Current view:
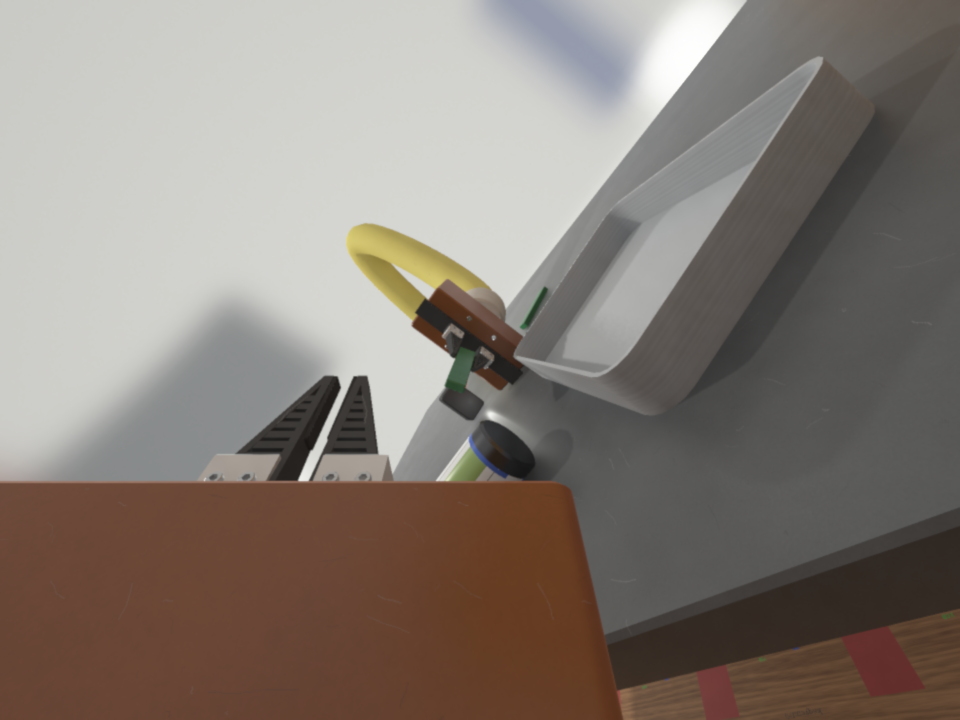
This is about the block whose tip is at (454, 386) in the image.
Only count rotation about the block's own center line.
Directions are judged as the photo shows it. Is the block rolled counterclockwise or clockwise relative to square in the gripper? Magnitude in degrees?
counterclockwise, 17°
